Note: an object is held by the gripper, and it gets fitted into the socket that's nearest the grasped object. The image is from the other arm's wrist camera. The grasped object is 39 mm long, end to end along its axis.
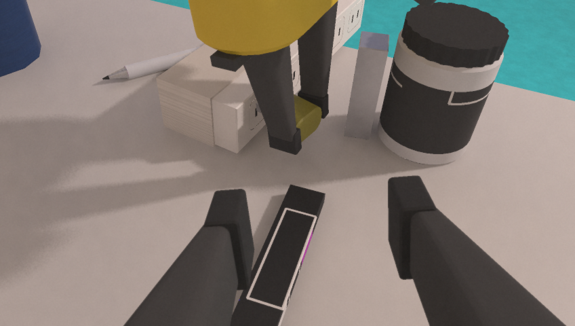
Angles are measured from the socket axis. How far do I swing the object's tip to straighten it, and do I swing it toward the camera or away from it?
7.6°, toward the camera
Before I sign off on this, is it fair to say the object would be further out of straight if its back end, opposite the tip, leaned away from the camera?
No
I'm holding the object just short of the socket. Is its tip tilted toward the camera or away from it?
Away from the camera.
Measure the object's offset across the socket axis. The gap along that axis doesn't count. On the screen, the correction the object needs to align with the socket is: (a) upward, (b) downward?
(b) downward
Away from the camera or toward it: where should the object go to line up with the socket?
Away from it
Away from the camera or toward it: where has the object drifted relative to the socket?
Toward it
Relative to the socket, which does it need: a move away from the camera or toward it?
away
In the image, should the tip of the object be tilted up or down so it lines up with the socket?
down
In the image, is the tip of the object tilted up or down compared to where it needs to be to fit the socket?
up
